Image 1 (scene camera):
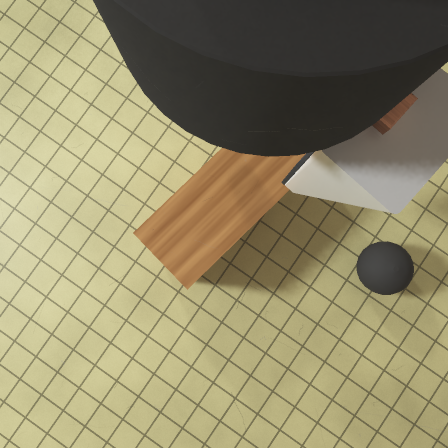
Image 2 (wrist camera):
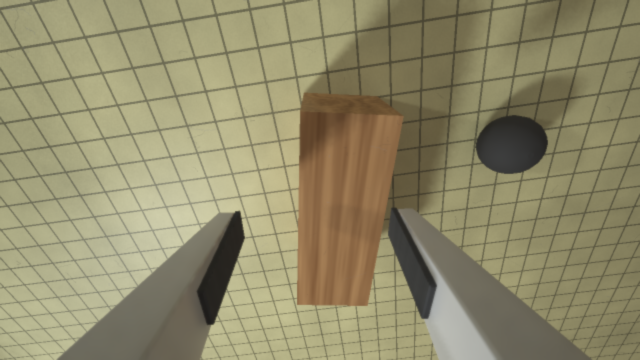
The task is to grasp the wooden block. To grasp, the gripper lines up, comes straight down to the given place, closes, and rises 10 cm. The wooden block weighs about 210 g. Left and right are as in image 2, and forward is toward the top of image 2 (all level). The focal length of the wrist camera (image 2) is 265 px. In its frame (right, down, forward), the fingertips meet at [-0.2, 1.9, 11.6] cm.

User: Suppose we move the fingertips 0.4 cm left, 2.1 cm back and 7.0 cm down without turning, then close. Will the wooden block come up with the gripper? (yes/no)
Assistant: no

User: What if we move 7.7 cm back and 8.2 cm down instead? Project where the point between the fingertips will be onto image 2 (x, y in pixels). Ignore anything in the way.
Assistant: [315, 240]

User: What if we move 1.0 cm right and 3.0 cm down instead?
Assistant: [333, 190]

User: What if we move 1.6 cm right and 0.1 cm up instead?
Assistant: [353, 224]

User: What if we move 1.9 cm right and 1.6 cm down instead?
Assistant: [355, 203]

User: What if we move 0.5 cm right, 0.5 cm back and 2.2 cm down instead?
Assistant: [324, 205]

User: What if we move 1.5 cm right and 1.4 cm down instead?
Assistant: [347, 205]

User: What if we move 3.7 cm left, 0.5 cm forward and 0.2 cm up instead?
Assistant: [229, 217]

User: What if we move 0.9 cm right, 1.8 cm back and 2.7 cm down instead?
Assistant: [331, 220]
